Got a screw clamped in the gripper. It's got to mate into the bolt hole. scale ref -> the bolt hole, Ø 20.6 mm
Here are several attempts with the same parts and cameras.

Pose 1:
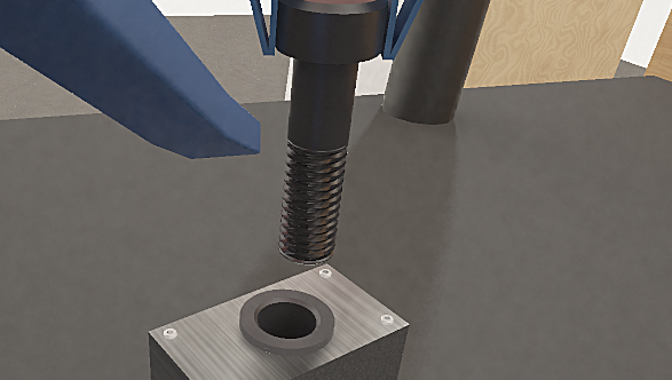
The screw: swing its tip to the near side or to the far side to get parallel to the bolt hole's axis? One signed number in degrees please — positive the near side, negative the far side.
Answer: 0
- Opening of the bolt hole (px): [287, 317]
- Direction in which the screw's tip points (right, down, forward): [-0.01, 0.82, 0.58]
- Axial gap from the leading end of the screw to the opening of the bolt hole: 16 mm

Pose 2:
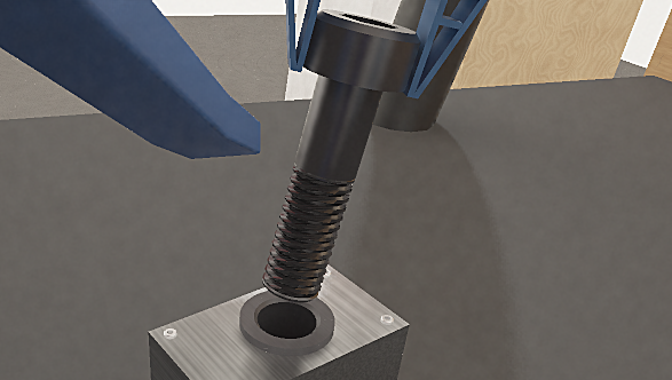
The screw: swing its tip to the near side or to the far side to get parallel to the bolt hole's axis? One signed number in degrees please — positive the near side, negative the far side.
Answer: -10
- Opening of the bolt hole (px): [287, 317]
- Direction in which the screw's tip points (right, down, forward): [-0.21, 0.87, 0.45]
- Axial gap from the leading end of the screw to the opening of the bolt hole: 13 mm

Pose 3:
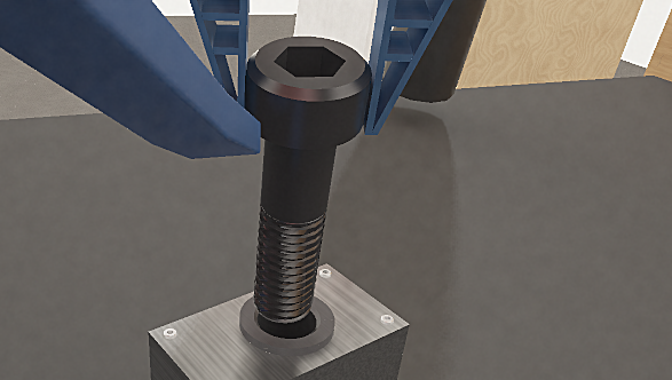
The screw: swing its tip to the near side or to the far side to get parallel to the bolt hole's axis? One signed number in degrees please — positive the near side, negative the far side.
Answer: 9
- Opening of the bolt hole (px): [287, 317]
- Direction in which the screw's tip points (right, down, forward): [-0.01, 0.71, 0.70]
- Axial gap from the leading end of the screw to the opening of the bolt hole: 9 mm

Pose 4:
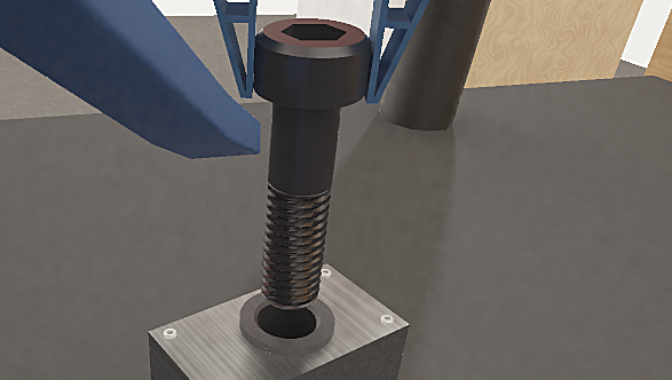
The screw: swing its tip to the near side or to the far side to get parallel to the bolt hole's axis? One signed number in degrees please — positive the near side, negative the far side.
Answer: 0
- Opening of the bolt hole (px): [287, 317]
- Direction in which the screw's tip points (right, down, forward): [-0.01, 0.82, 0.58]
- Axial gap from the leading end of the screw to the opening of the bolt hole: 10 mm

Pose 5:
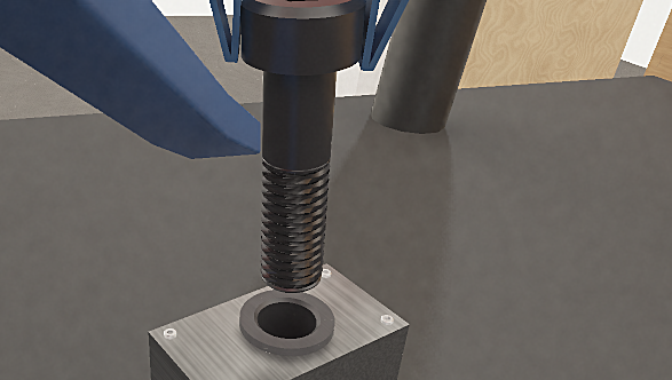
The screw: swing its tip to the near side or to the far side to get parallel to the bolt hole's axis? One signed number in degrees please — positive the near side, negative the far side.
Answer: 1
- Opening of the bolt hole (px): [287, 317]
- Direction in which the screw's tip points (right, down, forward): [0.03, 0.81, 0.59]
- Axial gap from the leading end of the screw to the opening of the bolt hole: 22 mm

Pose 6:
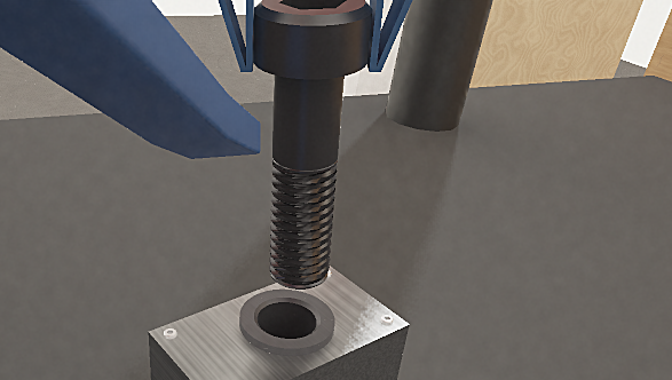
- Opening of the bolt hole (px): [287, 317]
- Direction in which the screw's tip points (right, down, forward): [0.03, 0.82, 0.58]
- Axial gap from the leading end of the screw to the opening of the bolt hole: 18 mm

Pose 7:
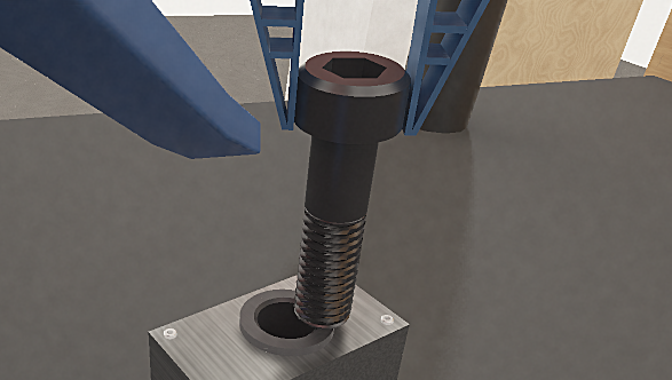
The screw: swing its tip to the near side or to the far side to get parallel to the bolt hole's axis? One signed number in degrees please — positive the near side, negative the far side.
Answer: 1
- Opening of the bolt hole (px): [287, 317]
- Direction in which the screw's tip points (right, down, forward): [-0.01, 0.80, 0.60]
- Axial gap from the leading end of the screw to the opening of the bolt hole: 1 mm

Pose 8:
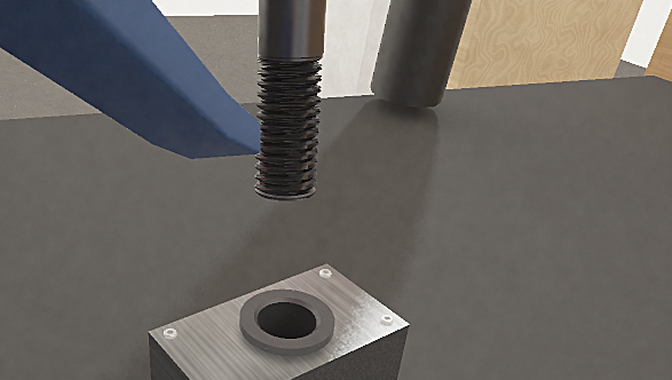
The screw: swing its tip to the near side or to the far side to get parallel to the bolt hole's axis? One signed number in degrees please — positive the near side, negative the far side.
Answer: -11
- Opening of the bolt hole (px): [287, 317]
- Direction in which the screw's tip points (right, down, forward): [0.00, 0.91, 0.42]
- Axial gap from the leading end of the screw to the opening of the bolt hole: 44 mm
